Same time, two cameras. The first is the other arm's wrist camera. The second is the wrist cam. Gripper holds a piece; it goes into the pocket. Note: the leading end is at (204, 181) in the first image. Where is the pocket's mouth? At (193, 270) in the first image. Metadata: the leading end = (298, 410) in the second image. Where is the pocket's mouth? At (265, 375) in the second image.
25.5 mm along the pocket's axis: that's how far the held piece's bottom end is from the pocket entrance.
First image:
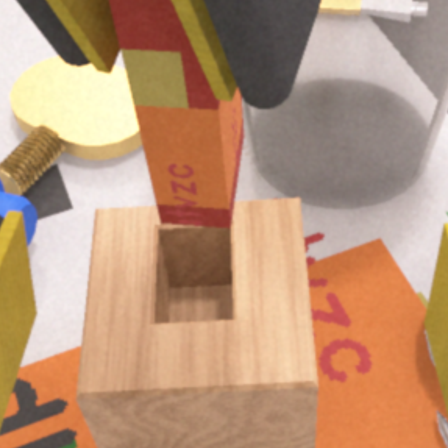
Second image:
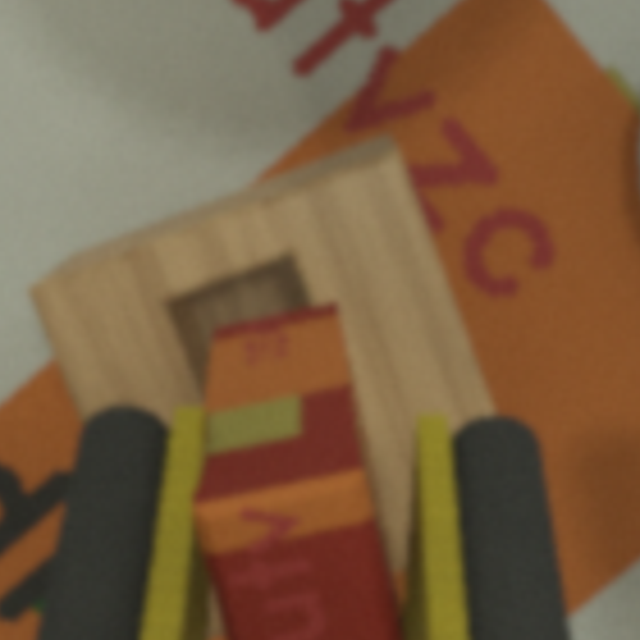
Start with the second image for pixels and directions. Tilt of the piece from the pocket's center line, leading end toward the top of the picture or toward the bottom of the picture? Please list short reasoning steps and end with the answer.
Leading end at (298, 410)
50 mm back along its center line: (309, 619)
If it were straight, that would be at (285, 558)
The difference has a component of 61.4 px toward the bottom of the picture
At about 14.44 px/mm, that's 61.4 / 14.44 = 4.3 mm
Its tail end leans asin(4.3 / 50) = 5° that way, so its leading end points toward the top of the picture
Answer: Up
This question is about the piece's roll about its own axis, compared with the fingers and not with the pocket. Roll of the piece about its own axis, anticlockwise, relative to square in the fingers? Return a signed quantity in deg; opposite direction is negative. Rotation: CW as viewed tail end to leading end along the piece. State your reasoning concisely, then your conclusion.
Across its leading end, its midline runs from (247, 421) to (349, 398)
Square in the fingers, that would run from (245, 409) to (350, 411)
So it's rolled about 14° anticlockwise
Answer: 14
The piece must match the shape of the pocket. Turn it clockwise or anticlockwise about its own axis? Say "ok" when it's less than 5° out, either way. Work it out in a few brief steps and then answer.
Across its leading end, its midline runs from (247, 421) to (349, 398)
Matched to the pocket, that would run from (249, 428) to (347, 391)
So it's rolled about 8° clockwise
Answer: Anticlockwise
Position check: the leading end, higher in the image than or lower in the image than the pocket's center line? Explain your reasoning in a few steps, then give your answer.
Leading end at (298, 410), pocket at (265, 375)
Gap along the axis ≈ 25.5 mm
Pushed straight in, it lands at (302, 363)
Its miss has a component of 12.3 px toward the top of the picture
Scale that way ≈ 9.16 px/mm
Offset = 12.3 / 9.16 = 1.3 mm
Answer: Higher
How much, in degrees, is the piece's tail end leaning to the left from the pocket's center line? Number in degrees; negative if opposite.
-2
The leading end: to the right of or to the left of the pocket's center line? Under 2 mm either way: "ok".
Right
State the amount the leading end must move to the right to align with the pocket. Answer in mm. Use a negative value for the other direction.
-3.9
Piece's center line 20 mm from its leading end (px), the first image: (192, 100)
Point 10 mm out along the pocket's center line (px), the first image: (188, 238)
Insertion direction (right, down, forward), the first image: [0.04, 0.61, 0.79]
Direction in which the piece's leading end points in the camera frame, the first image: [0.04, 0.54, 0.84]
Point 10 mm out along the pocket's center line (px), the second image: (262, 393)
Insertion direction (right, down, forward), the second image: [0.00, -0.22, 0.97]
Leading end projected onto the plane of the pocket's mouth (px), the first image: (215, 269)
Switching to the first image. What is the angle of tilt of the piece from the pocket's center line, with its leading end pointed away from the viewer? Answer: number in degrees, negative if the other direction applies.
5
